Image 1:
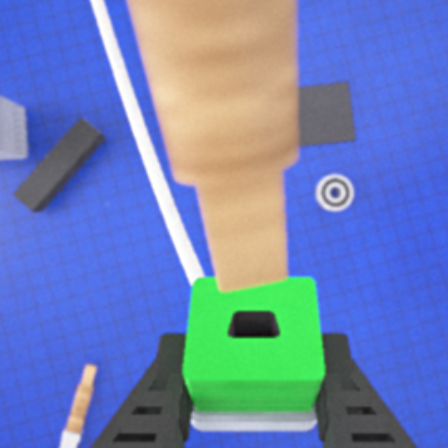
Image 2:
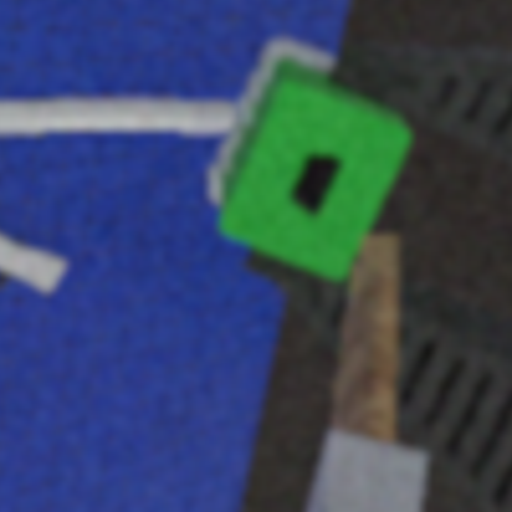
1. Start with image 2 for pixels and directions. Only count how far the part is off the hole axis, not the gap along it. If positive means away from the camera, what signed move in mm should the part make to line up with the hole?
-3.6 mm
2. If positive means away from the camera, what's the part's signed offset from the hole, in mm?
+3.6 mm
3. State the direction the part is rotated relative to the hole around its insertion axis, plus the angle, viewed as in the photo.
counterclockwise, 11°
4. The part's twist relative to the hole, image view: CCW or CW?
CCW
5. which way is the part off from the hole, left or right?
right
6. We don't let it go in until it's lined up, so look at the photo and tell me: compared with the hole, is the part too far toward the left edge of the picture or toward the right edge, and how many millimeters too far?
Toward the right edge, 3.9 mm
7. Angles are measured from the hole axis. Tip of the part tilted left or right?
Right
